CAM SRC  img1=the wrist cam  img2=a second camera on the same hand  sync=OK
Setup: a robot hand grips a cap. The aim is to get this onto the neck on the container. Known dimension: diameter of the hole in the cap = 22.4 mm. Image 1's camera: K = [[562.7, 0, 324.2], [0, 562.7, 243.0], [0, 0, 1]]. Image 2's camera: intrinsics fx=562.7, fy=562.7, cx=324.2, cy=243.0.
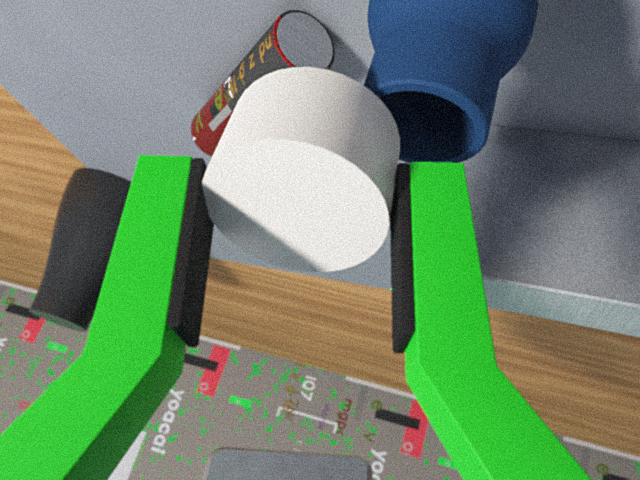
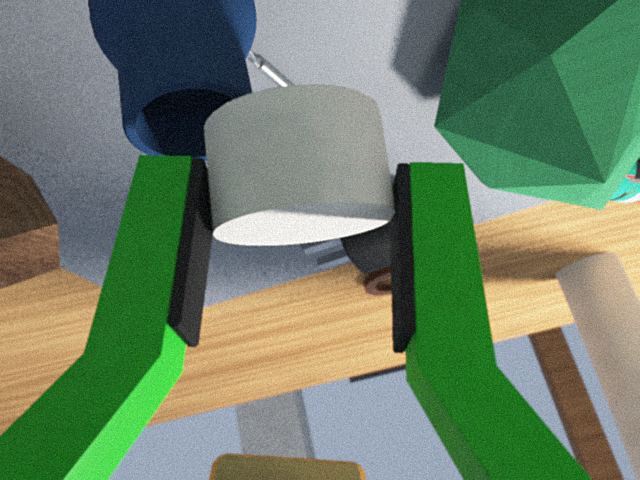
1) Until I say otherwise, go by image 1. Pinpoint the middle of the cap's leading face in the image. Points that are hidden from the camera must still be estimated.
(315, 140)
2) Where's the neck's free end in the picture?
(419, 128)
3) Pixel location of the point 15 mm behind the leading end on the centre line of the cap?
(295, 207)
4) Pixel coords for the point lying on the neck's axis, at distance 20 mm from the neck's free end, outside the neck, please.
(389, 239)
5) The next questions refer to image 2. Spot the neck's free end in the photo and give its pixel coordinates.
(192, 126)
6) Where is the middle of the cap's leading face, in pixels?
(293, 123)
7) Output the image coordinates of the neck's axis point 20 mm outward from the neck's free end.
(209, 236)
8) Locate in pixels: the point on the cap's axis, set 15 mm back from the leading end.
(304, 217)
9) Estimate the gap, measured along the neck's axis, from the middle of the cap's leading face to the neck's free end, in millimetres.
5.0 mm
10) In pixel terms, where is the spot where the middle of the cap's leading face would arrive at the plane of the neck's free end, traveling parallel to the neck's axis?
(287, 98)
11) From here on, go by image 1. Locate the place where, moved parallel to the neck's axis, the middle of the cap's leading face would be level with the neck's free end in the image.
(324, 115)
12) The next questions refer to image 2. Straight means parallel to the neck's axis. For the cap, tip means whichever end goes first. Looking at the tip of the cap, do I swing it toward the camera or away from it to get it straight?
Away
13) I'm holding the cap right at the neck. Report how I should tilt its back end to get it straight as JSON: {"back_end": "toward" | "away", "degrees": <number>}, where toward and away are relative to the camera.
{"back_end": "toward", "degrees": 15}
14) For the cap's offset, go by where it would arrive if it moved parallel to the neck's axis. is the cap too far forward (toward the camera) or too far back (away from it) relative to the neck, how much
too far forward, 2.7 mm
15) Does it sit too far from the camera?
No.
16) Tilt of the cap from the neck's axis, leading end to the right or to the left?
right
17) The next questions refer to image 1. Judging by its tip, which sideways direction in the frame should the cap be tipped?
Right
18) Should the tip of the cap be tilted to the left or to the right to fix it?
The tip should be tilted to the right.
